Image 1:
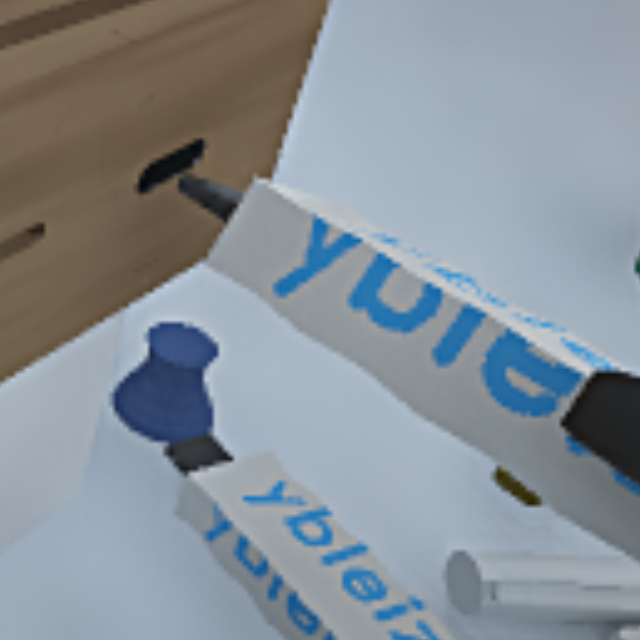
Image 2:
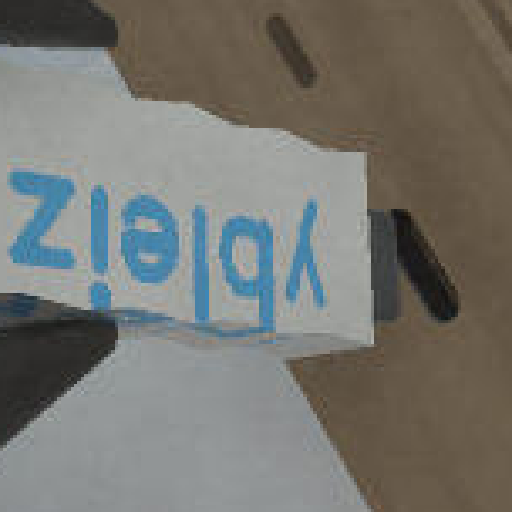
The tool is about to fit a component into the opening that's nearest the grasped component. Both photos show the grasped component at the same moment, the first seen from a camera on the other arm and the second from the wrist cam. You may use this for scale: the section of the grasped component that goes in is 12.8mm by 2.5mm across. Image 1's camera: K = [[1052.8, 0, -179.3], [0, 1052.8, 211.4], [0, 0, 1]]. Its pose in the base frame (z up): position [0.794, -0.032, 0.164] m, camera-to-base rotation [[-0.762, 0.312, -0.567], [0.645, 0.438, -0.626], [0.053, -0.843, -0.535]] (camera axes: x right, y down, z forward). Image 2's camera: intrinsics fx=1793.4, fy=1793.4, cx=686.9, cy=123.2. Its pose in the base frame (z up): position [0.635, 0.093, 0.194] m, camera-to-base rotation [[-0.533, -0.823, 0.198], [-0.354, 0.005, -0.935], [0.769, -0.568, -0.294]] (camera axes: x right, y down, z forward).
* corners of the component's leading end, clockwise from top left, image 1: [184, 172], [238, 189], [228, 205], [174, 189]
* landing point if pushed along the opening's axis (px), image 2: [414, 264]
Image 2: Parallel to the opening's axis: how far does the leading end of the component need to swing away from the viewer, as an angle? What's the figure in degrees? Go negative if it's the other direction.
5
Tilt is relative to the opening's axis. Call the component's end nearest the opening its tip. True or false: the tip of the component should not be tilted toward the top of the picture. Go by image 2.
False
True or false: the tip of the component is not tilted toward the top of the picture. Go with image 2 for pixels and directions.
True
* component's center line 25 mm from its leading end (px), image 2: [242, 240]
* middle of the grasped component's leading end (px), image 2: [389, 267]
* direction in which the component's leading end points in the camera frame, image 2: [0.45, 0.18, 0.87]
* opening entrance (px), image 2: [419, 265]
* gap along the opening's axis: 5.7 mm
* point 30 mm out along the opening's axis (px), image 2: [272, 288]
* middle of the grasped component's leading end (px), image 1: [207, 189]
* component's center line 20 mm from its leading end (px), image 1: [339, 272]
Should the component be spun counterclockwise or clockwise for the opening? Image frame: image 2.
Counterclockwise
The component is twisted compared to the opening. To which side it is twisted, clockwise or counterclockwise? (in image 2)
Clockwise
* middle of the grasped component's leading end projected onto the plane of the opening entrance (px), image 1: [168, 170]
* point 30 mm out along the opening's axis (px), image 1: [401, 276]
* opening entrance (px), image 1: [171, 166]
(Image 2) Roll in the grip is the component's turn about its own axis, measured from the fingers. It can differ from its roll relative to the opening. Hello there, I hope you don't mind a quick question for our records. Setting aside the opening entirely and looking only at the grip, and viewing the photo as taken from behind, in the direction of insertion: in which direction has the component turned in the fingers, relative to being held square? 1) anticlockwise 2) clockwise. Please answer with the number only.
1
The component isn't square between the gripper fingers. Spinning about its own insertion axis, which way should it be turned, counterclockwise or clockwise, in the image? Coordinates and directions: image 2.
clockwise
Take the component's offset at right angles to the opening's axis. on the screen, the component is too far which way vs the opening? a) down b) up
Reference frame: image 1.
a
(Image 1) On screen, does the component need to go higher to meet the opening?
Yes
